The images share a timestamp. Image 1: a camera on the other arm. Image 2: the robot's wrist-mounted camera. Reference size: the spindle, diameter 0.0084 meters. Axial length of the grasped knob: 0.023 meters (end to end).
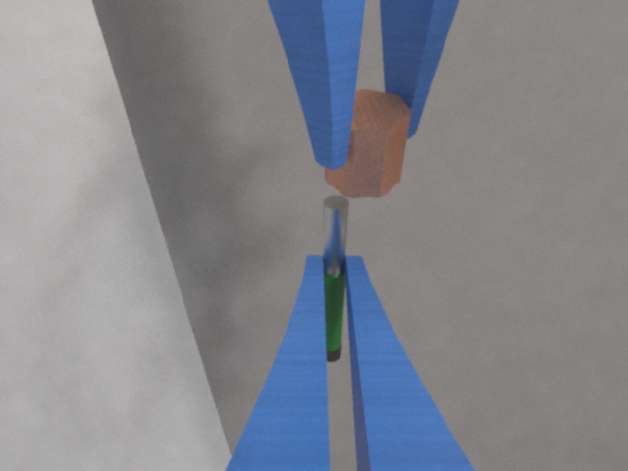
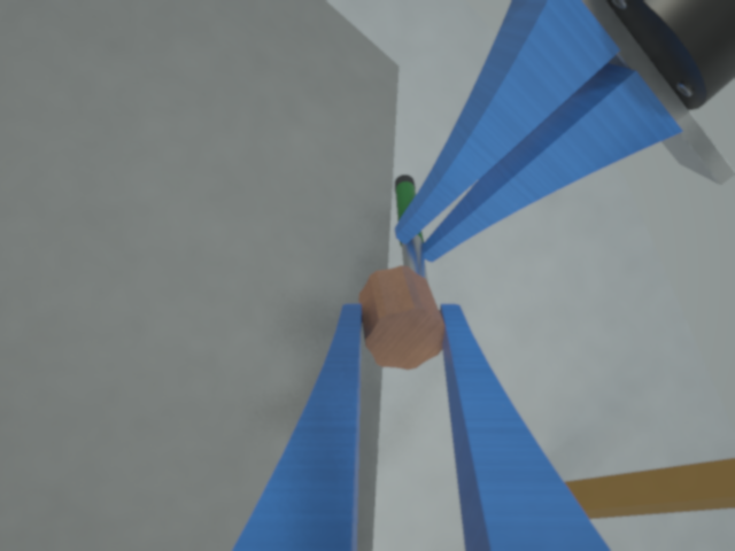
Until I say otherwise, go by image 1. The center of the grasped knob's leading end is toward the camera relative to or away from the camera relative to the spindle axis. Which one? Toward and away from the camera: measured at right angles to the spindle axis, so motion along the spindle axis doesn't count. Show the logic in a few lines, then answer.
Image 1: leading end at x=362, y=176, spindle at x=336, y=202
Image 2: leading end at x=394, y=295, spindle at x=417, y=286
Let g be the gap along the axis, d the offset away from image 1's camera, and s the offset to the right in image 1
s ≈ 7.8 mm
In image 1 it looks 8.7 mm out along the axis: 0.85 g + 0.53 d - 0.02 s = 8.7
In image 2 it looks -7.9 mm across the axis (right is positive): -0.82 d - 0.57 s = -7.9
Solving: g = 7.8 mm, d = 4.2 mm
Answer: away

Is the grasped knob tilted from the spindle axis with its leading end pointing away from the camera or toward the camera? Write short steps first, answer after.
Leading end at x=362, y=176
20 mm back along its center line: x=366, y=118
If it were straight, that would be at x=367, y=113
The difference has a component of 3.5 px toward the camera
At about 1.23 px/mm, that's 3.5 / 1.23 = 2.8 mm
Its tail end leans asin(2.8 / 20) = 8° that way, so its leading end points away from the camera
Answer: away

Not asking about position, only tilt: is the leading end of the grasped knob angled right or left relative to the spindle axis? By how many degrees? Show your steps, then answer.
Leading end at x=362, y=176
20 mm back along its center line: x=366, y=118
If it were straight, that would be at x=367, y=113
The difference has a component of 1.6 px left
At about 3.55 px/mm, that's 1.6 / 3.55 = 0.5 mm
Its tail end leans asin(0.5 / 20) = 1° that way, so its leading end points right
Answer: right, 1°
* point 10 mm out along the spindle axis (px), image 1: x=337, y=174
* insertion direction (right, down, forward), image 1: [0.00, 0.80, 0.61]
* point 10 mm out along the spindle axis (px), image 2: x=419, y=305
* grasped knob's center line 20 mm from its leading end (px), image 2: x=404, y=334
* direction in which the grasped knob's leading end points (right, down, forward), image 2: [-0.11, -0.55, 0.83]
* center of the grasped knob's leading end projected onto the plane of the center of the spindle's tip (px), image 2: x=393, y=280
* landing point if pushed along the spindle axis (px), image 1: x=360, y=197
